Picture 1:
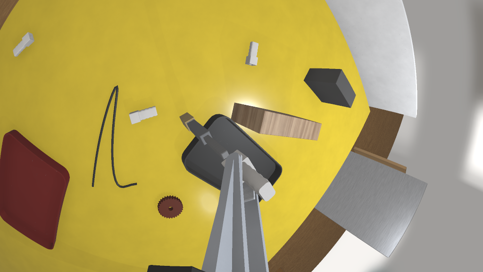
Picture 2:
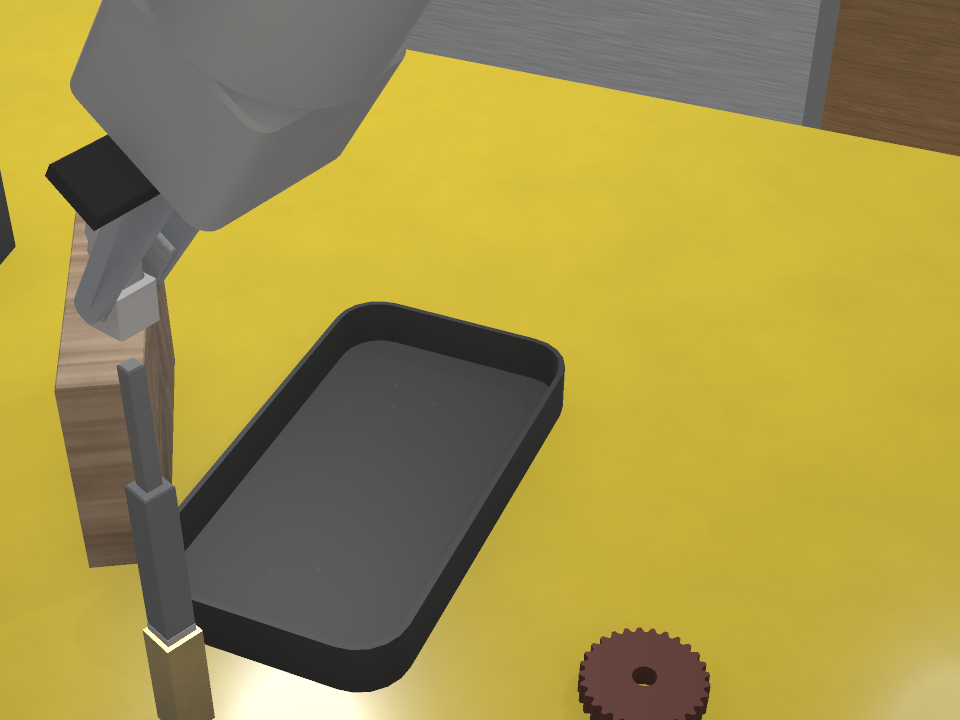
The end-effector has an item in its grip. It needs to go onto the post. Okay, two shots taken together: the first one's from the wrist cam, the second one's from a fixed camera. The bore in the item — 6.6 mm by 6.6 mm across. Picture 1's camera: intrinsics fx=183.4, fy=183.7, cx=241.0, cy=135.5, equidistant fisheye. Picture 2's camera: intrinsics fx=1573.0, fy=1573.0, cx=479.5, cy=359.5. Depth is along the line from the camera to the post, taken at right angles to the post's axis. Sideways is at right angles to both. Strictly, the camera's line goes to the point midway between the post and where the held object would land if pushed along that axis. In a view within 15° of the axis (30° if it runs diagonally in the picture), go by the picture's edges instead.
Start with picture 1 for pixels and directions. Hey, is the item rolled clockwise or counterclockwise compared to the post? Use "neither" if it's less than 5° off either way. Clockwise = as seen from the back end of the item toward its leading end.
counterclockwise
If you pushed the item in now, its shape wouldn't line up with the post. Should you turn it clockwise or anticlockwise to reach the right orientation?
Turn it clockwise.
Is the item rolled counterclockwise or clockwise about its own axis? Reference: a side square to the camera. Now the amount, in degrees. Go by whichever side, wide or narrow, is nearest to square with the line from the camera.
clockwise, 10°
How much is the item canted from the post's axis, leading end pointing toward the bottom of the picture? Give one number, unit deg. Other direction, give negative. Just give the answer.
0
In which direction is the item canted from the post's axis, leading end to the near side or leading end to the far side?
near side
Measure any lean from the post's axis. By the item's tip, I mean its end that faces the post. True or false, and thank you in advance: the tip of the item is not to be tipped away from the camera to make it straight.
False
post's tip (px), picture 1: (225, 155)
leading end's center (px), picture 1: (234, 162)
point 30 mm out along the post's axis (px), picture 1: (242, 170)
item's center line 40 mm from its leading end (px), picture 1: (264, 189)
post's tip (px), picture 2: (130, 364)
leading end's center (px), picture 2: (123, 321)
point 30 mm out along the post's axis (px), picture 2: (118, 286)
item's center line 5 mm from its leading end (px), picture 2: (121, 308)
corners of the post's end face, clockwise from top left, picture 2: (118, 364), (132, 357), (141, 364), (128, 371)
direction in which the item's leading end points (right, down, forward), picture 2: [-0.03, 0.81, 0.58]
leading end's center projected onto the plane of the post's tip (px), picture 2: (130, 364)
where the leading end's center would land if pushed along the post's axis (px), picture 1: (225, 155)
